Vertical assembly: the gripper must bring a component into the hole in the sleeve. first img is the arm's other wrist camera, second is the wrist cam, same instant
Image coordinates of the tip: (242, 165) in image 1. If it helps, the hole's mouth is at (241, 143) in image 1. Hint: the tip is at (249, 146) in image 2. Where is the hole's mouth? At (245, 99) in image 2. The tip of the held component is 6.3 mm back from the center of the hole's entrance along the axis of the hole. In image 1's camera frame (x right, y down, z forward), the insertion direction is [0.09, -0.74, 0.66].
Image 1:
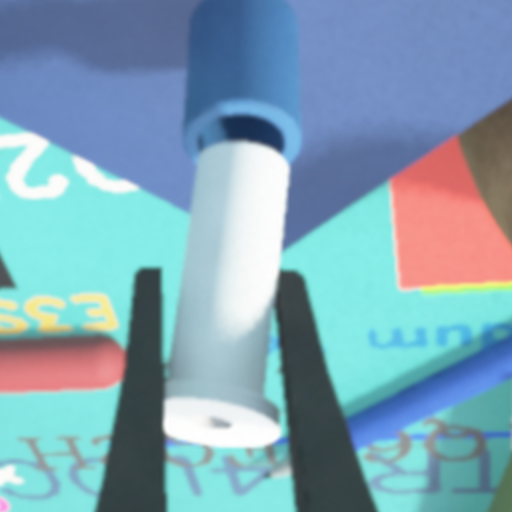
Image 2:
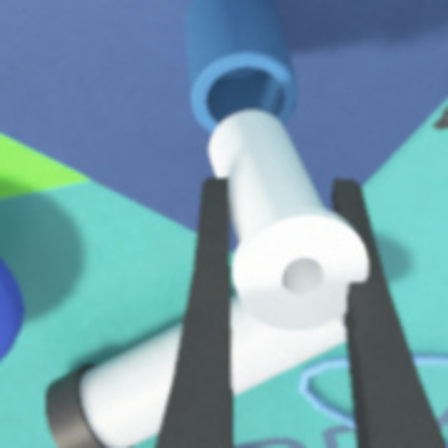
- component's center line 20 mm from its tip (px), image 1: (222, 325)
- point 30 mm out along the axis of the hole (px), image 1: (237, 357)
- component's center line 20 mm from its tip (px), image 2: (281, 223)
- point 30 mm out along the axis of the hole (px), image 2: (270, 251)
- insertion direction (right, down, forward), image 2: [-0.04, -0.52, 0.85]
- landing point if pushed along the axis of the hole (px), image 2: (244, 119)
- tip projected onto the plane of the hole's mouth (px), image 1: (243, 125)

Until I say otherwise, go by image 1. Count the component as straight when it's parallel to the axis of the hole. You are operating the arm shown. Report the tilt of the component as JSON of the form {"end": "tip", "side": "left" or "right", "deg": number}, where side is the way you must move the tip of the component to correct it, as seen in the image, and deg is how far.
{"end": "tip", "side": "left", "deg": 5}

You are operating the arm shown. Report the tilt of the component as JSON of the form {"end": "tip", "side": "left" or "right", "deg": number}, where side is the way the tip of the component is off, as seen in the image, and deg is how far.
{"end": "tip", "side": "right", "deg": 5}

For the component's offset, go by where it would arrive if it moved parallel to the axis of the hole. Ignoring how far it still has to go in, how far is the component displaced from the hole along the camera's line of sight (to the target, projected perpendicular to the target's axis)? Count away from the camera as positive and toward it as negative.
-3.2 mm

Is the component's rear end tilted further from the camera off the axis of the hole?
yes

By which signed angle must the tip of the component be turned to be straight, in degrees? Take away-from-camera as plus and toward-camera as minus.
+10°

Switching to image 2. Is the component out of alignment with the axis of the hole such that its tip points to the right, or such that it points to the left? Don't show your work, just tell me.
left

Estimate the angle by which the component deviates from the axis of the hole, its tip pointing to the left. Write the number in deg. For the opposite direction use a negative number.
+6
